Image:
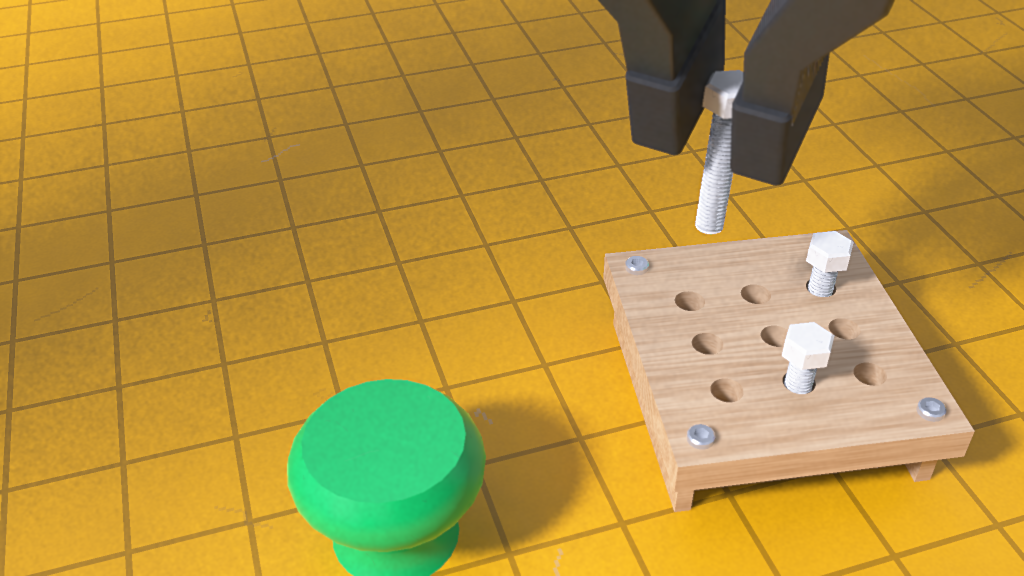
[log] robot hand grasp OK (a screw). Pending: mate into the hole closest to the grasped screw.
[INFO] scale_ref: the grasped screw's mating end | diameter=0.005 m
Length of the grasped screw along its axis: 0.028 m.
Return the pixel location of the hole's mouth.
(707, 343)
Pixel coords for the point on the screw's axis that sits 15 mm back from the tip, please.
(721, 154)
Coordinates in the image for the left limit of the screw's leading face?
(695, 224)
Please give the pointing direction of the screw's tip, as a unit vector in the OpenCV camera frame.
[-0.01, 0.75, 0.67]
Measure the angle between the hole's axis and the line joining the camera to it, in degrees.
47
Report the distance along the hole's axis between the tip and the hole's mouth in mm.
26.7 mm
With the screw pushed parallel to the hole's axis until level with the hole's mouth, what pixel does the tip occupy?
(692, 337)
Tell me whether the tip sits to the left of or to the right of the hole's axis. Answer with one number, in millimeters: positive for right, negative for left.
-2.9
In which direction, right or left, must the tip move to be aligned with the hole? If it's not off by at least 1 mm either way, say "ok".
Right
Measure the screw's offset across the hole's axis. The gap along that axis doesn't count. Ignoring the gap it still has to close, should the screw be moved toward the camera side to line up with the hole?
Yes
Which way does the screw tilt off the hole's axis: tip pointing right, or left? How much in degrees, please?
1° left
